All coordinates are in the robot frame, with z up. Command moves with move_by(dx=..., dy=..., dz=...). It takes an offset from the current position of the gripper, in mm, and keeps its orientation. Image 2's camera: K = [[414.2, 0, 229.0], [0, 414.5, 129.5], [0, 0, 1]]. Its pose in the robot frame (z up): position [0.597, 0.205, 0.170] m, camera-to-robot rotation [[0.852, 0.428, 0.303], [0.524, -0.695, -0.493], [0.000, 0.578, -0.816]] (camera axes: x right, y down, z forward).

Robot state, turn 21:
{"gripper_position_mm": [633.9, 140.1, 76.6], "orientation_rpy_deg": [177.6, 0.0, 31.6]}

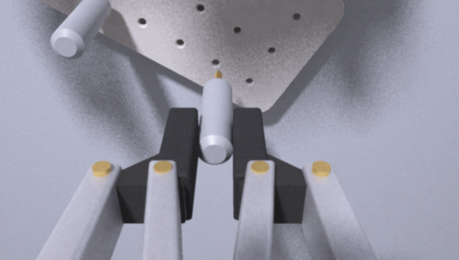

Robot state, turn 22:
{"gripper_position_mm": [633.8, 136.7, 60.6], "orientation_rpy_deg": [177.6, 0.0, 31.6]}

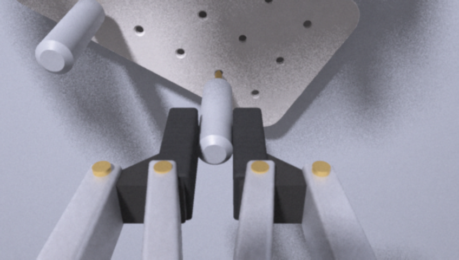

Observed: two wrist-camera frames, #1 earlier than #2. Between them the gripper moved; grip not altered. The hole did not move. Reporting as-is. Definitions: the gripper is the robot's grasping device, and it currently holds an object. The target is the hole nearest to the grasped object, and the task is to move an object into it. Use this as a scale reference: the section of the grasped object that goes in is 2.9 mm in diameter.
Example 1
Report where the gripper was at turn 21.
[633.9, 140.1, 76.6]

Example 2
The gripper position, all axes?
[633.8, 136.7, 60.6]

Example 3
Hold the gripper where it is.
move_by(dx=0.0, dy=0.0, dz=0.0)

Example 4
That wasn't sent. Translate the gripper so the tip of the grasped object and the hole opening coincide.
move_by(dx=1.8, dy=-2.8, dz=-2.7)

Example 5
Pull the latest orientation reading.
[177.6, 0.0, 31.6]
